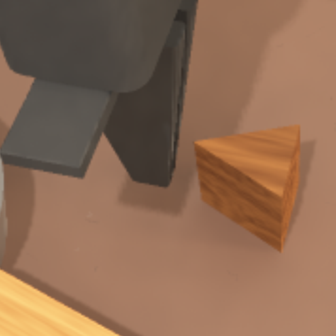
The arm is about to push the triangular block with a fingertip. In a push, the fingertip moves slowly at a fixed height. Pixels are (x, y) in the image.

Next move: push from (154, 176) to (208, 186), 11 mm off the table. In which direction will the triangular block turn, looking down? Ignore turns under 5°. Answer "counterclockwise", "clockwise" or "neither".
neither
